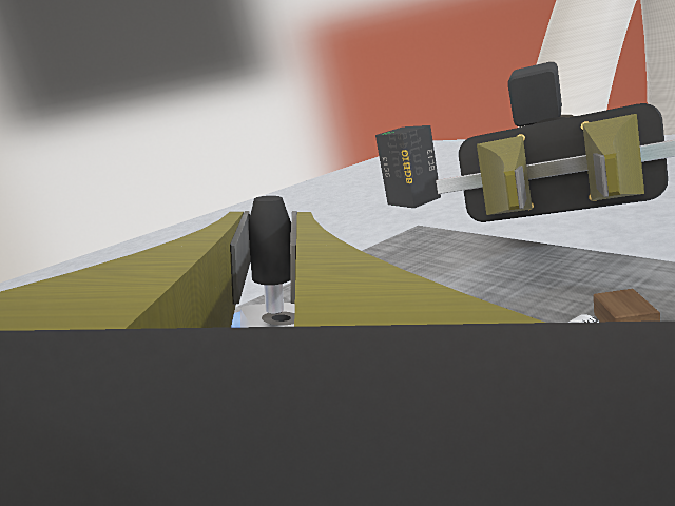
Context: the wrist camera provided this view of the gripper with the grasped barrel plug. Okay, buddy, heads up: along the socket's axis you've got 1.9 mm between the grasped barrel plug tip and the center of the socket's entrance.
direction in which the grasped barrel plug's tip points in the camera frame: [0.02, 0.95, 0.31]
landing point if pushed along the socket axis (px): [274, 318]
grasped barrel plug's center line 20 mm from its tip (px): [271, 248]
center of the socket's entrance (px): [281, 318]
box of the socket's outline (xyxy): [271, 314, 291, 321]
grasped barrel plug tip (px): [274, 312]
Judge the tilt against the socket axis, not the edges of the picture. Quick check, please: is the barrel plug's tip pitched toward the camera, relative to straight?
No
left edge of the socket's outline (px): [271, 317]
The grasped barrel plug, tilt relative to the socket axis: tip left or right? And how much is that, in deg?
4 degrees right
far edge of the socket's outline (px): [281, 314]
